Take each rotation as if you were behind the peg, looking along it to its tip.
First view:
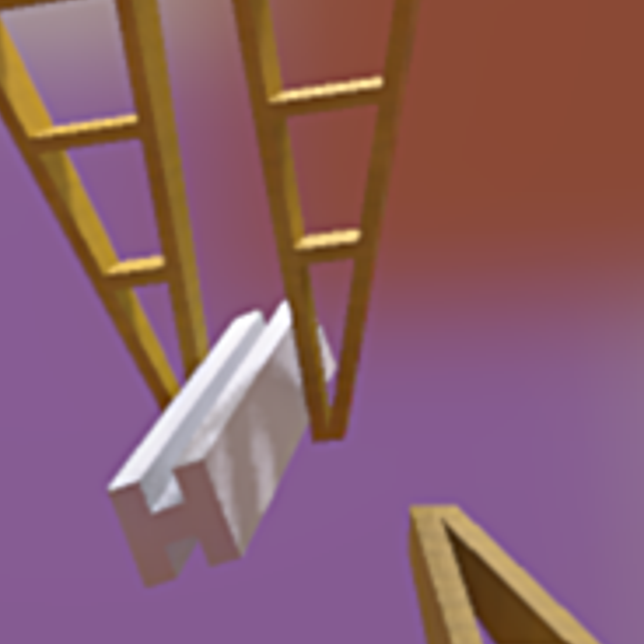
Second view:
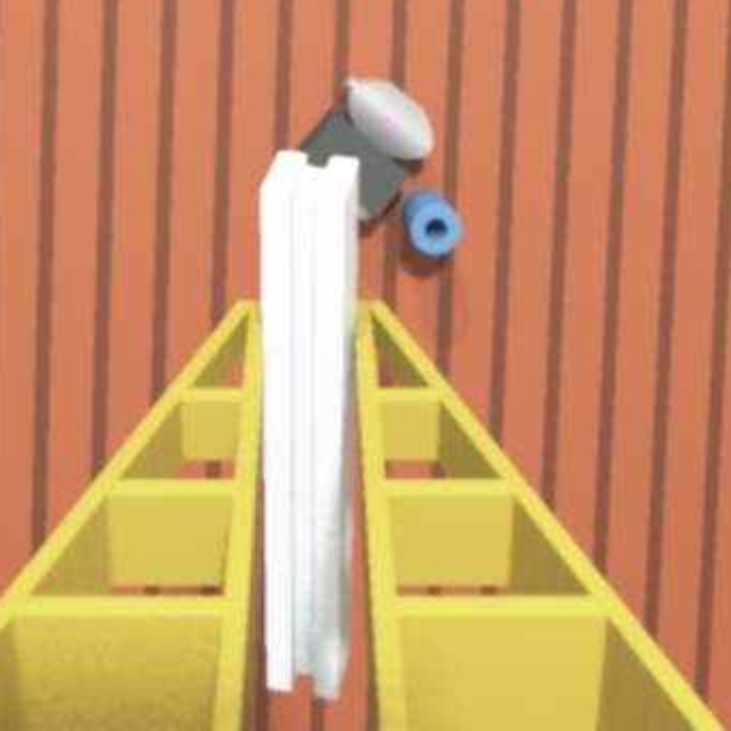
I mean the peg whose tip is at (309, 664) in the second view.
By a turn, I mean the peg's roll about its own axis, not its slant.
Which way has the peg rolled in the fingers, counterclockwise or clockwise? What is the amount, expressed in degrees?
Clockwise, 12°
